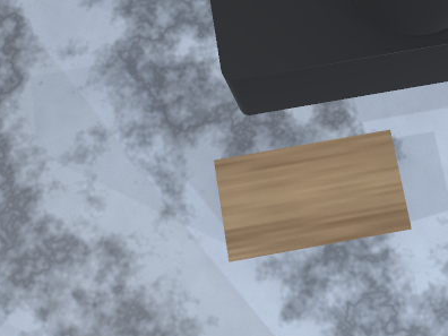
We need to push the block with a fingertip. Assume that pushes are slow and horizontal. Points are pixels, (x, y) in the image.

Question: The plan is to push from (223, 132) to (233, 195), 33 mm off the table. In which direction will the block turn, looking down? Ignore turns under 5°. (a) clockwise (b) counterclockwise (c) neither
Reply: b
